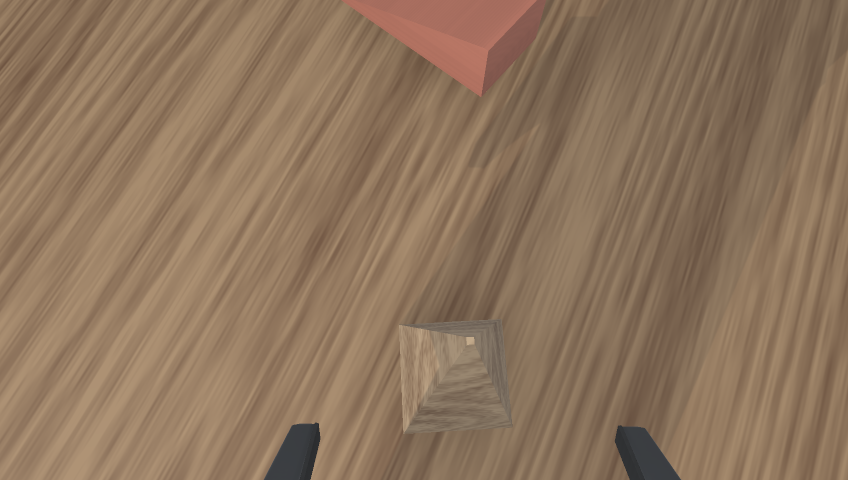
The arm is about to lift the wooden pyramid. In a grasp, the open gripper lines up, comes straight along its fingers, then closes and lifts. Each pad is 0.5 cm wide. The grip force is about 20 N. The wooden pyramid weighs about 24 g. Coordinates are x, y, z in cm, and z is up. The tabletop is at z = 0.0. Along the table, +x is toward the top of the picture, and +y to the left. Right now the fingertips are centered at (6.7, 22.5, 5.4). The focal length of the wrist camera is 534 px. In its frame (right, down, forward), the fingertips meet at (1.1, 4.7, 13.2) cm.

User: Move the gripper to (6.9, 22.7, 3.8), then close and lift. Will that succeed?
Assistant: No

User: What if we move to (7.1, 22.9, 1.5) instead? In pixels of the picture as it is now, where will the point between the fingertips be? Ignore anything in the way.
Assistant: (446, 415)

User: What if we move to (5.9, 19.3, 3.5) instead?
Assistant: (581, 460)

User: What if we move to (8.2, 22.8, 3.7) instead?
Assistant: (452, 374)

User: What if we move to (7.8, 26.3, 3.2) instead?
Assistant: (333, 389)

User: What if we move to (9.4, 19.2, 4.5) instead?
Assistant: (581, 329)

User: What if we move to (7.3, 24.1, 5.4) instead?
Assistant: (405, 405)
